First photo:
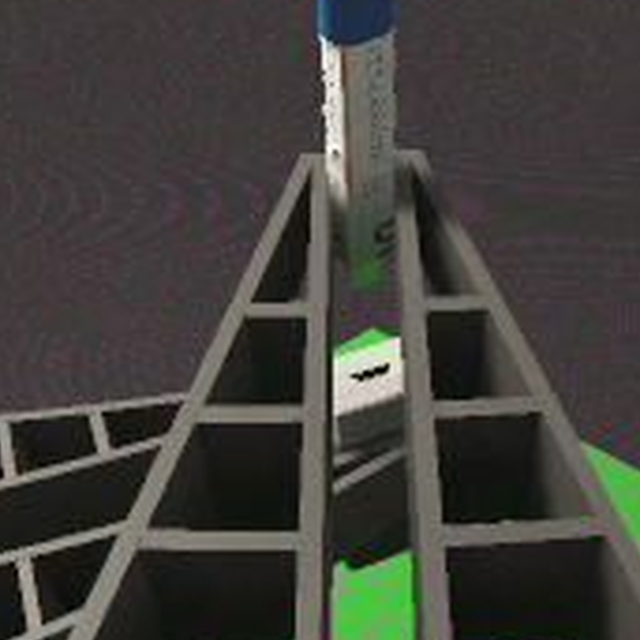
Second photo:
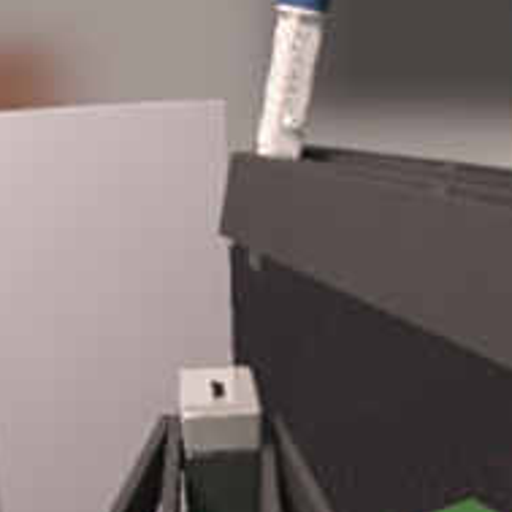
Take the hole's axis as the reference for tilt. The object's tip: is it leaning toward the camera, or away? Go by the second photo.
away
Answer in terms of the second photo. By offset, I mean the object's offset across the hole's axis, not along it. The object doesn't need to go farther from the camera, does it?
Yes, it does.
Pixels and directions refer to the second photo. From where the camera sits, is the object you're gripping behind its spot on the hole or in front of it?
In front
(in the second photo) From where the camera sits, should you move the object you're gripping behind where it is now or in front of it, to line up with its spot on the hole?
Behind
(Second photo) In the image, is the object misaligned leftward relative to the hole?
No
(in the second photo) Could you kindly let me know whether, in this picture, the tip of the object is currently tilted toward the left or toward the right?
The tip is tilted toward the left.
